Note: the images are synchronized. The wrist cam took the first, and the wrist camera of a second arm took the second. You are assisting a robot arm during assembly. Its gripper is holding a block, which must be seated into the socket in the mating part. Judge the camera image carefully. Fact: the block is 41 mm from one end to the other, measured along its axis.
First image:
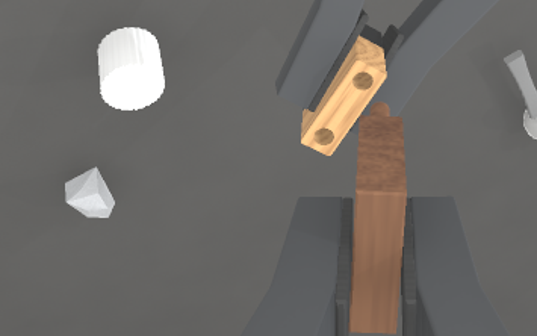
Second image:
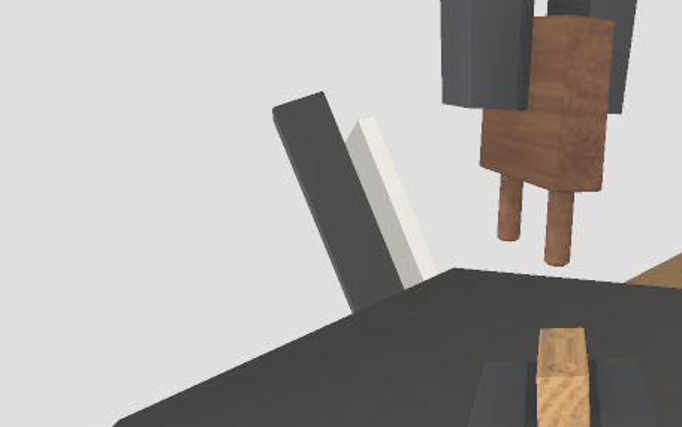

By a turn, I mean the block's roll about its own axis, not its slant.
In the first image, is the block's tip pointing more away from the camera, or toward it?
away
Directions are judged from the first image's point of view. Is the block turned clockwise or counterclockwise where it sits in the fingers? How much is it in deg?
clockwise, 2.6°
